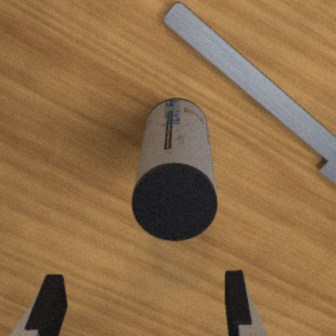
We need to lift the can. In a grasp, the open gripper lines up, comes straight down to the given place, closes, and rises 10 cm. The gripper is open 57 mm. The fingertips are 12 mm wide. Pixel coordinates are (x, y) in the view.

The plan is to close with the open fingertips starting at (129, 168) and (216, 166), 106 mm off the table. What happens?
It's held firmly, and lifts cleanly.
